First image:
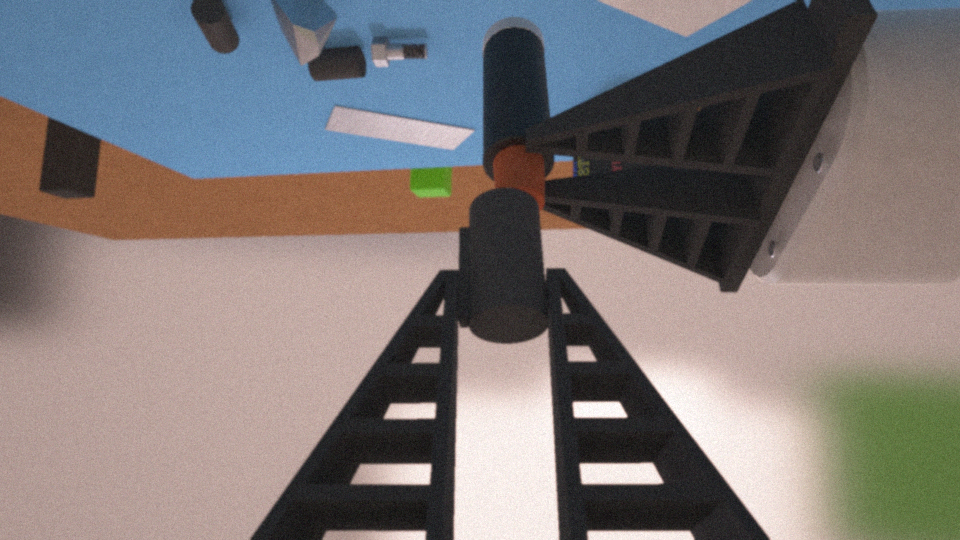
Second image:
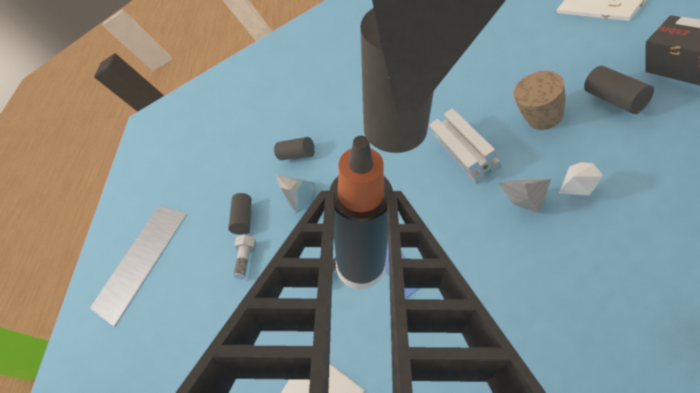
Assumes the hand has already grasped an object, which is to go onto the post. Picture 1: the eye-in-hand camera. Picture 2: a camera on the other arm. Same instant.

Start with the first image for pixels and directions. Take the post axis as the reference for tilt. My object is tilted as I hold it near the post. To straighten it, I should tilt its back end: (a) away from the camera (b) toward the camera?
b
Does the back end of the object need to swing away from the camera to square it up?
No
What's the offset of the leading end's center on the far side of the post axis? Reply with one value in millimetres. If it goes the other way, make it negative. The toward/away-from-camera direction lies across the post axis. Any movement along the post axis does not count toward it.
-9.6
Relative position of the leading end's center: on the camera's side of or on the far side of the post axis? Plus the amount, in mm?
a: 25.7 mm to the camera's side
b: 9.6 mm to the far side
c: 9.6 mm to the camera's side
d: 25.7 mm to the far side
c
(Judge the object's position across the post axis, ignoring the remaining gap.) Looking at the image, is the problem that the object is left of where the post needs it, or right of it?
It's left of it.
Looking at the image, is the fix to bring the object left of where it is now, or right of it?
The fix is to bring it right.
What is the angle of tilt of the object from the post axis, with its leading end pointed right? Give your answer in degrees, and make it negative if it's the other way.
-1
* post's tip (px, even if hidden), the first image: (521, 232)
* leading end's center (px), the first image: (504, 210)
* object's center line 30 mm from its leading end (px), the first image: (508, 312)
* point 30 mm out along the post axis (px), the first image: (526, 329)
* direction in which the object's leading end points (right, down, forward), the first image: [-0.01, -0.83, 0.56]
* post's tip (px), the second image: (361, 141)
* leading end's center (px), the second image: (395, 128)
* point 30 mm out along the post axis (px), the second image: (361, 52)
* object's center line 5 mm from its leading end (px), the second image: (396, 116)
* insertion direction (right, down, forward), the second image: [0.02, 0.54, 0.84]
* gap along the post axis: 0.4 mm
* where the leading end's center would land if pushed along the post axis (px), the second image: (395, 129)
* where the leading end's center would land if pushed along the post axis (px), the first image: (504, 209)
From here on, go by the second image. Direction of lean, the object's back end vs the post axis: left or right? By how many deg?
left, 2 degrees
